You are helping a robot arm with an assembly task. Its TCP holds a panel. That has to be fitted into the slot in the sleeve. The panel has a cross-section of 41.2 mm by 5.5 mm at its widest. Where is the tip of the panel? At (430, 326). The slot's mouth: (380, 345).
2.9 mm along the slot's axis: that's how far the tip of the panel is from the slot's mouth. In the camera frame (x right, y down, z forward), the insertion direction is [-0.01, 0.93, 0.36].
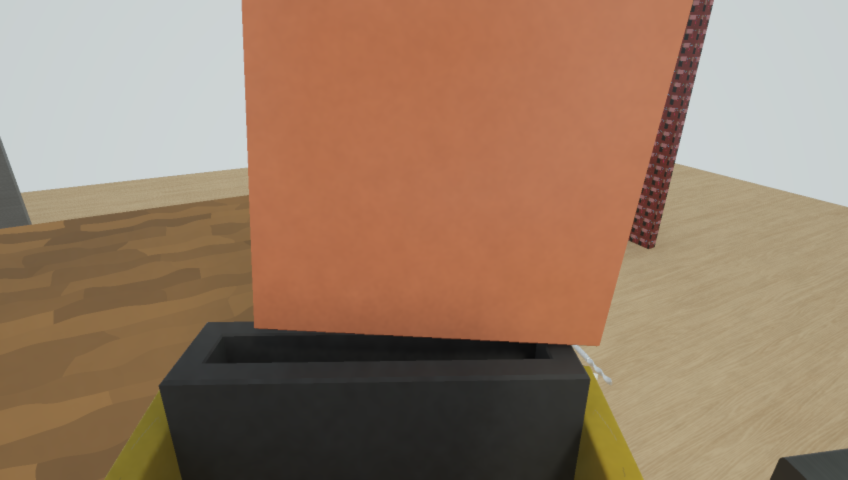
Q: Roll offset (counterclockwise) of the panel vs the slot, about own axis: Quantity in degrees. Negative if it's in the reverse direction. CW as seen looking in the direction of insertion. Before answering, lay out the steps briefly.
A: Across its leading end, its midline runs from (260, 317) to (590, 334)
Matched to the slot, that would run from (262, 314) to (591, 337)
So it's rolled about 1° counterclockwise
Answer: 1
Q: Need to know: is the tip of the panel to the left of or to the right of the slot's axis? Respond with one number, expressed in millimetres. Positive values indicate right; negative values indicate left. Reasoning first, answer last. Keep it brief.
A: Leading end at (430, 326), slot at (380, 345)
Gap along the axis ≈ 2.9 mm
Pushed straight in, it lands at (430, 345)
Its miss has a component of 49.7 px right
Scale that way ≈ 7.92 px/mm
Offset = 49.7 / 7.92 = 6.3 mm
Answer: 6.3
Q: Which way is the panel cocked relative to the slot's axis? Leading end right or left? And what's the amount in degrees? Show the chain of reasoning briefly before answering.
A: Leading end at (430, 326)
30 mm back along its center line: (460, 69)
If it were straight, that would be at (433, 68)
The difference has a component of 27.0 px right
At about 9.88 px/mm, that's 27.0 / 9.88 = 2.7 mm
Its tail end leans asin(2.7 / 30) = 5° that way, so its leading end points left
Answer: left, 5 deg
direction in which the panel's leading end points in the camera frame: [-0.10, 0.93, 0.35]
